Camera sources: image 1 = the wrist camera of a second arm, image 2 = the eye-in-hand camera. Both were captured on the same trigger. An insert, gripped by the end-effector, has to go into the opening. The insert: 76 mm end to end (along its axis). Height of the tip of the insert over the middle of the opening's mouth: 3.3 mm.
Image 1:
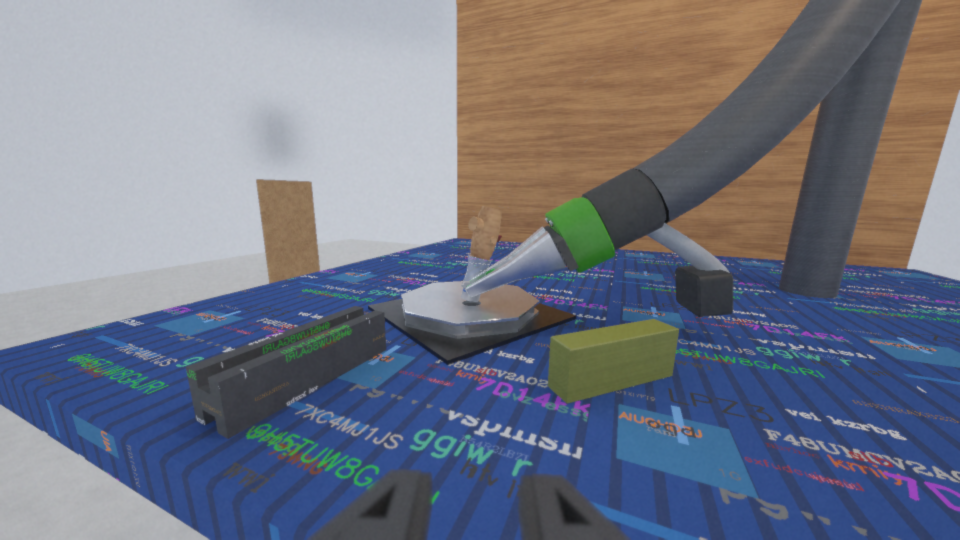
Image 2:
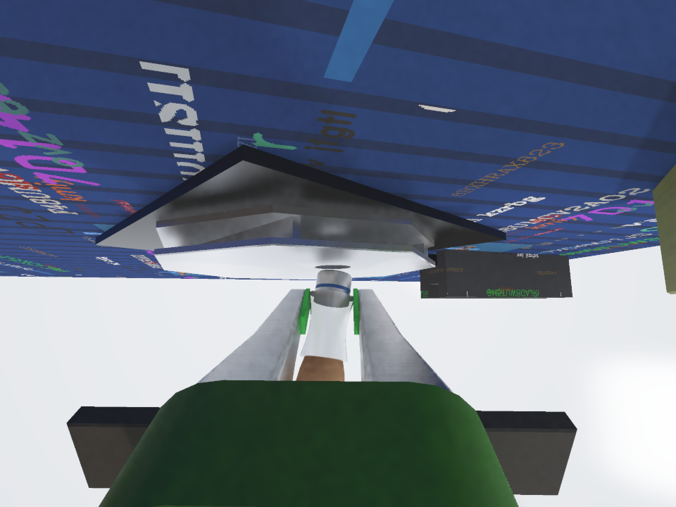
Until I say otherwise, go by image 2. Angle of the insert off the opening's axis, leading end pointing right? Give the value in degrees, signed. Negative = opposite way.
8

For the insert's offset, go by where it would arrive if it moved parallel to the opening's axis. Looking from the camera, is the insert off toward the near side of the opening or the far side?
Far side

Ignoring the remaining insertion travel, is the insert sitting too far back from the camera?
Yes.

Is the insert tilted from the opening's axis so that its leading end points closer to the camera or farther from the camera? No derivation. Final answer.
Farther

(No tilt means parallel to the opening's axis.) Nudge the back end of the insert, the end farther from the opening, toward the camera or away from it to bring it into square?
Away from it
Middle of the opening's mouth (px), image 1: (471, 303)
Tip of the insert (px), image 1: (469, 299)
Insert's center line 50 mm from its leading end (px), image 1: (484, 240)
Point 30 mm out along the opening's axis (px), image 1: (471, 267)
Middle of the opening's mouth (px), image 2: (332, 267)
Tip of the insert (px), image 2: (334, 275)
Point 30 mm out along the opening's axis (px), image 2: (333, 338)
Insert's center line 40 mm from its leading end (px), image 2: (322, 370)
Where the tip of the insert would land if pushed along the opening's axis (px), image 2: (334, 267)
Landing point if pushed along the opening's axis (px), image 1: (469, 303)
